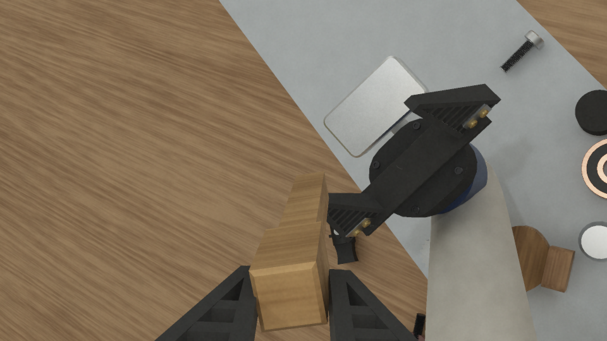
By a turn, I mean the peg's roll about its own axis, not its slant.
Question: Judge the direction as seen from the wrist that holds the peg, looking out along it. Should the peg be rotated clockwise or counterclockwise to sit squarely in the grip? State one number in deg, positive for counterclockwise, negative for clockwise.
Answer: -13

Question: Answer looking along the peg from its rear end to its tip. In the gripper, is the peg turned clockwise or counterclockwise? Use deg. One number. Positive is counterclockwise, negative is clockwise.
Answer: 13

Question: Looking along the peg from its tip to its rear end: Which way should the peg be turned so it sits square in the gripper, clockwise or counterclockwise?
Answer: counterclockwise
